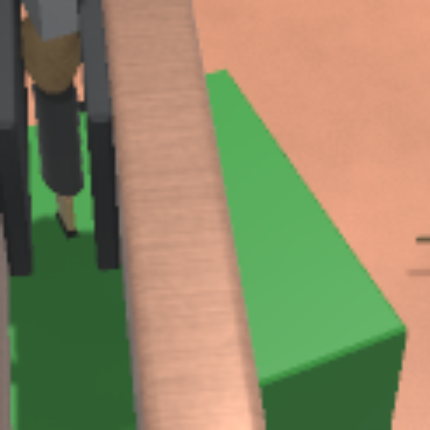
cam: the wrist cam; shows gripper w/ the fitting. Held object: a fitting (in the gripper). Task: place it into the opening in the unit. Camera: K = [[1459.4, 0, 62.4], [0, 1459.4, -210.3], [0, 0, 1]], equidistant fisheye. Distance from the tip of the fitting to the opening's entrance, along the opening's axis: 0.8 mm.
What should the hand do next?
It's lined up and straight, so guide it straight in.
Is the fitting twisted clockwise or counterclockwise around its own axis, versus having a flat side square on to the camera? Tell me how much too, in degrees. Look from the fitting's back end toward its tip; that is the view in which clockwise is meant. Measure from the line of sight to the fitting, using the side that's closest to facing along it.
Unclear from this view: somewhere between 9° counterclockwise and 44° counterclockwise. A closer look or another angle would help.
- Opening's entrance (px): (67, 224)
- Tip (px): (66, 220)
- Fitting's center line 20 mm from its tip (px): (55, 92)
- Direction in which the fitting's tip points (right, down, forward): [0.06, 0.86, 0.50]
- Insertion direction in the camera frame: [0.06, 0.86, 0.51]
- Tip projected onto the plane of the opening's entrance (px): (67, 224)
